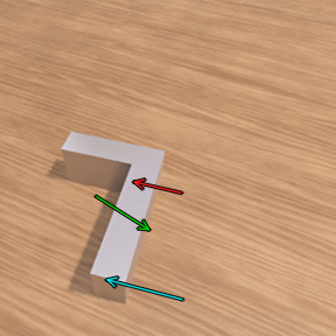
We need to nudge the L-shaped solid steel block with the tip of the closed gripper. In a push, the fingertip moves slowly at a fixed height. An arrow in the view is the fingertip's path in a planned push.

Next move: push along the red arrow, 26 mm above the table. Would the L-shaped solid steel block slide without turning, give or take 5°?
No.
